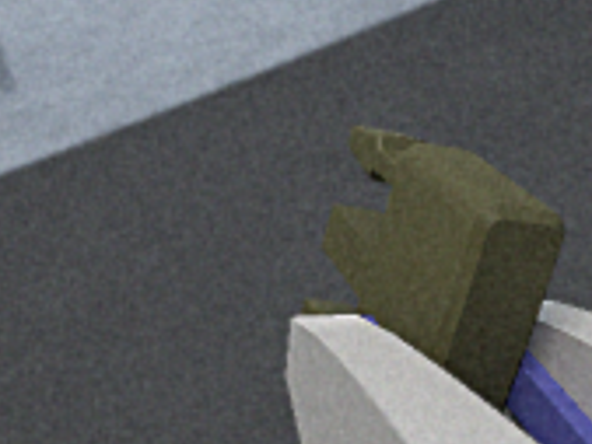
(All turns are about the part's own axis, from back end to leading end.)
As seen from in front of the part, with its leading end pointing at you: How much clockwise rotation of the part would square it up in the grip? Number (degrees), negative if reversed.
10.9
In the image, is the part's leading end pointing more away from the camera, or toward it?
away
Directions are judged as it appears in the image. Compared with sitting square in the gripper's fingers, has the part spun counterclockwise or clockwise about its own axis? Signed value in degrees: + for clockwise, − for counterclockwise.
10.9
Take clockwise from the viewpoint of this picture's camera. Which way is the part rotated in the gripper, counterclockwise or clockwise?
clockwise
